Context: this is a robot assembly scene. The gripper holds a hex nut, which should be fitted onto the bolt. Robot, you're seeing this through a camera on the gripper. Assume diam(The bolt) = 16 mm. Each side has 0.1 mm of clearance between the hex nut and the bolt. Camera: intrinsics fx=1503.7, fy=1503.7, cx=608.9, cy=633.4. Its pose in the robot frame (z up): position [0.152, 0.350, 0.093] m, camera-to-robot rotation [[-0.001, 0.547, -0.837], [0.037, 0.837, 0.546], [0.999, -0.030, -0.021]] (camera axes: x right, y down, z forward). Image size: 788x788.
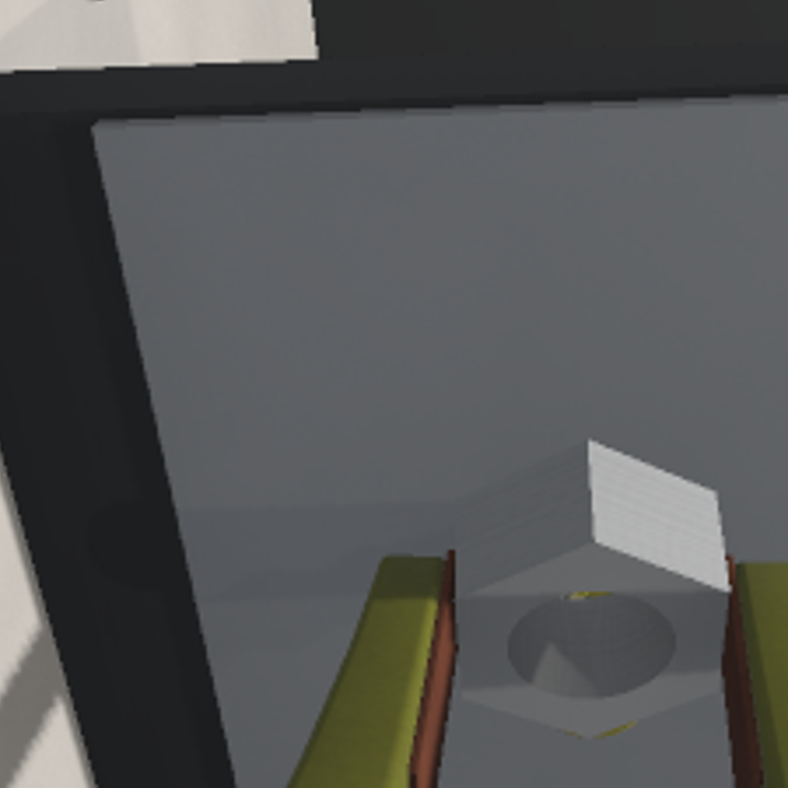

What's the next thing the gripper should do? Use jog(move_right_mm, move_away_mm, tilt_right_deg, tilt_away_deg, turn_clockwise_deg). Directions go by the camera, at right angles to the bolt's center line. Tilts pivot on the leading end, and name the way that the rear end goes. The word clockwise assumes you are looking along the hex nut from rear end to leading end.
jog(1.1, 34.9, -4, -17, 0)
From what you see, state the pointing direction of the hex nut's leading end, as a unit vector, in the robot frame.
[-0.96, -0.29, -0.05]
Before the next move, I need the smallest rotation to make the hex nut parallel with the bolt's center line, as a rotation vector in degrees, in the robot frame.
[0, 3, -17]
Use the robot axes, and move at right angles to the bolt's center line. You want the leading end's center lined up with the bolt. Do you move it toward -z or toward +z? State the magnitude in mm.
1.1 mm -z
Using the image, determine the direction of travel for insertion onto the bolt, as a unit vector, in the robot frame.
[-1.00, 0.00, 0.00]
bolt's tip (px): [591, 691]
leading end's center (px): [585, 544]
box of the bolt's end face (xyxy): [535, 645, 647, 737]
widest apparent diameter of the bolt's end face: 113 px
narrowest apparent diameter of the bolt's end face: 92 px
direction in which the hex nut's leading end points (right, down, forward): [-0.06, -0.77, 0.64]
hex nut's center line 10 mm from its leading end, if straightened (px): [583, 596]
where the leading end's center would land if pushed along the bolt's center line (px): [587, 444]
